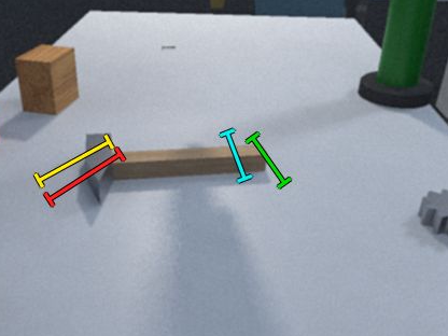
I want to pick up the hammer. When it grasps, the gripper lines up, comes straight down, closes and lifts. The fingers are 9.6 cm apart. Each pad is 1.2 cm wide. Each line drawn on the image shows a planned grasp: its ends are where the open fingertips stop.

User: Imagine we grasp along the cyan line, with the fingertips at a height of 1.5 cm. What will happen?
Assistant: It swings in the fingers, since they grip too far from its center of mass.
